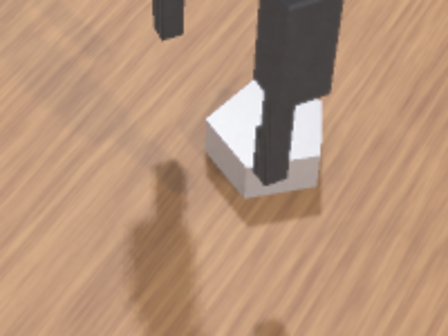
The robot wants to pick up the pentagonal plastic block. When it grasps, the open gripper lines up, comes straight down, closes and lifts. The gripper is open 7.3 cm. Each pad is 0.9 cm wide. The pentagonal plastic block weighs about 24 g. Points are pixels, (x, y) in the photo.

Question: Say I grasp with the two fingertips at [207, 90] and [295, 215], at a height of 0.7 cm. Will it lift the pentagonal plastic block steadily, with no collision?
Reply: Yes
